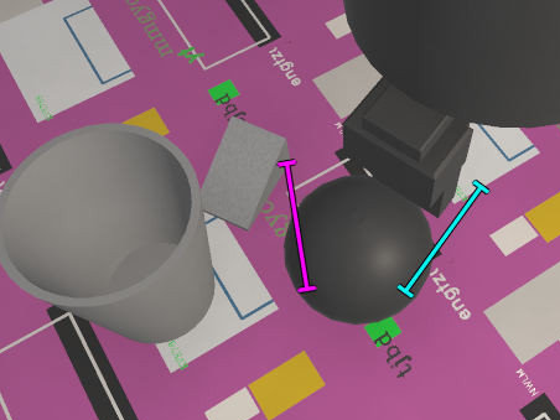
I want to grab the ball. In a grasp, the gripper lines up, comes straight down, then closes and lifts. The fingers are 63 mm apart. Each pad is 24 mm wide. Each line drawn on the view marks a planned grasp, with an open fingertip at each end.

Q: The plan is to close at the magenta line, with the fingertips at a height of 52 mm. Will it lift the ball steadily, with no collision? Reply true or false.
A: false
